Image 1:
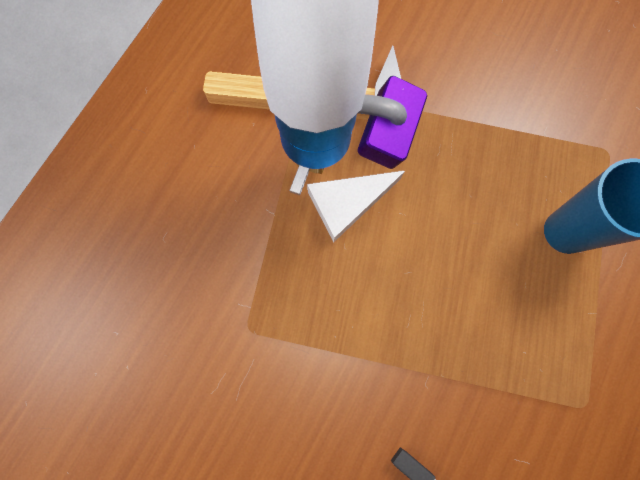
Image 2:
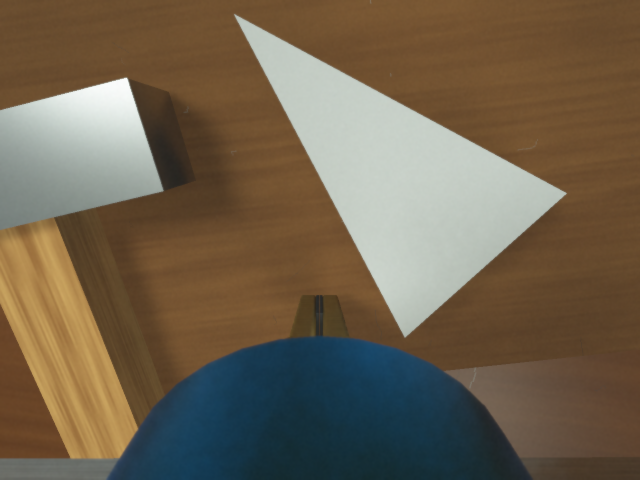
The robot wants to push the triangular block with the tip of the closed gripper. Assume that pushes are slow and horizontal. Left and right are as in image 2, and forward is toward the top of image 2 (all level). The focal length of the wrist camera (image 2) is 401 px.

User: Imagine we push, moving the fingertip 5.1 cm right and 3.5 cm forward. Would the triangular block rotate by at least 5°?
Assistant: Yes
